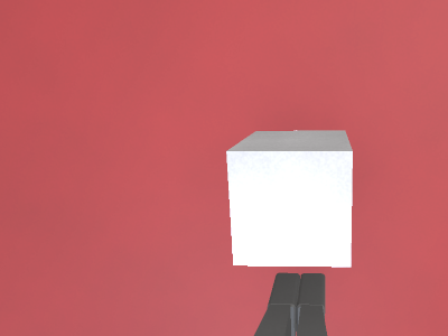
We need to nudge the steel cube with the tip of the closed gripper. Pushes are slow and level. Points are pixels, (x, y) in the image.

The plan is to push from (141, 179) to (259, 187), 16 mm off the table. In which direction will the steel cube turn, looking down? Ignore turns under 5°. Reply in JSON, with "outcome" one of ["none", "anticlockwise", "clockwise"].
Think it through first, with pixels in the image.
In the image, it goes mostly right.
The center of mass is at (296, 189).
The push's line passes through the center of mass.
Pushing right, through the center of mass, slides it with almost no turn.
Answer: {"outcome": "none"}
